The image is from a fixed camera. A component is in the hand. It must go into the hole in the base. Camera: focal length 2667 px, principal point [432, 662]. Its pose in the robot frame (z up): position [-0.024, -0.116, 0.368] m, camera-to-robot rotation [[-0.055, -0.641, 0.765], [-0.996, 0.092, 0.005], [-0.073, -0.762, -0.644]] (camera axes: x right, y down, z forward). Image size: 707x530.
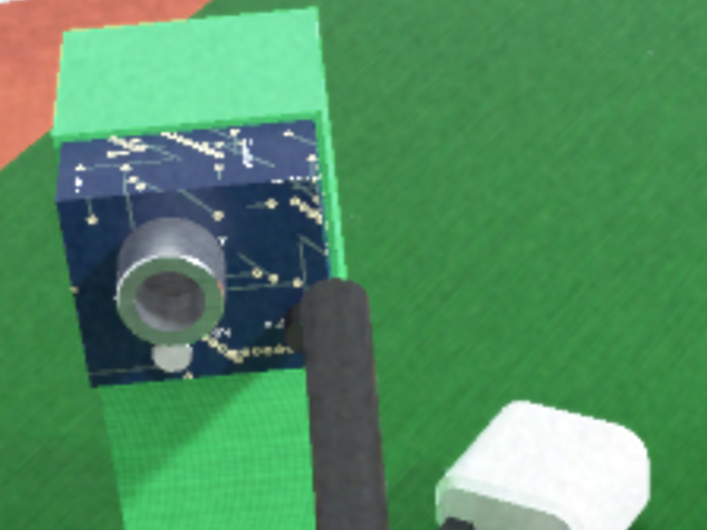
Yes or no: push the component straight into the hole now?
No. Tilt the component's tail end 10.2 degrees closer to the camera, pivoting on its tip. Shift the component 0.0299 m left and 0.0043 m farther from the camera. Then push it straight in.

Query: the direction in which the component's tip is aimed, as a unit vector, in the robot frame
[0.98, 0.01, 0.18]

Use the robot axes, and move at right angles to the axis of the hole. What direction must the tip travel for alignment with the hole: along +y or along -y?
+y

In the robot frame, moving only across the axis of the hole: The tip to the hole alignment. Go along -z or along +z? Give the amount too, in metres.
0.0009 m -z
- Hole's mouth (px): [170, 301]
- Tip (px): [335, 303]
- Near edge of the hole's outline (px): [169, 271]
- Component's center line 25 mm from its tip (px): [342, 401]
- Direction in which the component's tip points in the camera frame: [-0.08, -0.77, 0.64]
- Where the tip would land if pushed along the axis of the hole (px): [334, 282]
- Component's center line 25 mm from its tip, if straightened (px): [339, 381]
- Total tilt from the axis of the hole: 10.3 degrees
